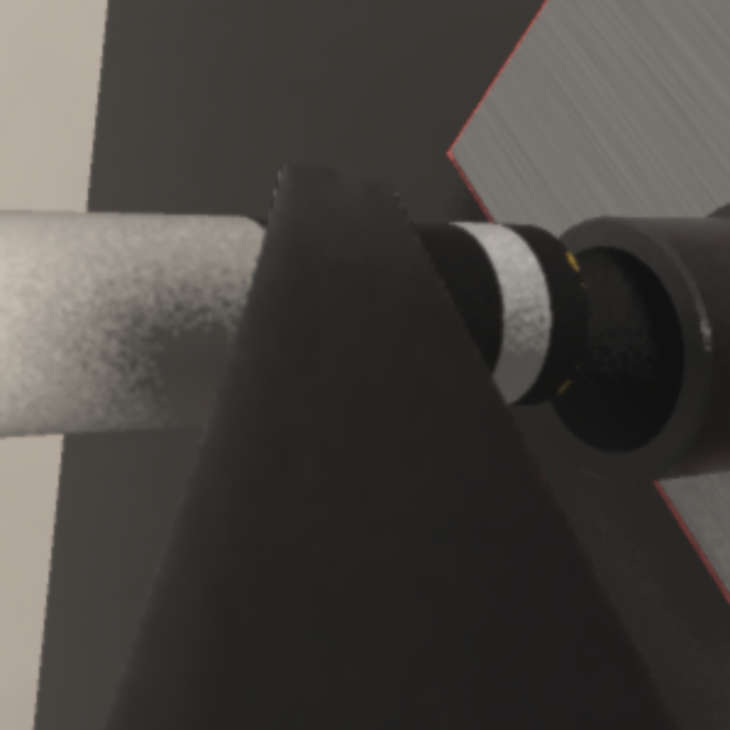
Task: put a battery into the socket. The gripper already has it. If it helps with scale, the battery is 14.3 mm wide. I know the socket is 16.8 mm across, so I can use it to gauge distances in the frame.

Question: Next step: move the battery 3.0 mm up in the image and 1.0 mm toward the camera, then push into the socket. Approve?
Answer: No. That move goes the wrong way. Move the battery 3.0 mm down in the image and 1.0 mm toward the camera. Then guide it straight in.
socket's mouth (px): (606, 348)
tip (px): (528, 313)
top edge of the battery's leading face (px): (523, 224)
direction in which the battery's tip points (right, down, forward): [0.83, 0.08, 0.55]

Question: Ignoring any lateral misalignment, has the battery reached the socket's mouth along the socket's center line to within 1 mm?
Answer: no
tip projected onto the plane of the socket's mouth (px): (594, 311)
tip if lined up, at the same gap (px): (540, 352)
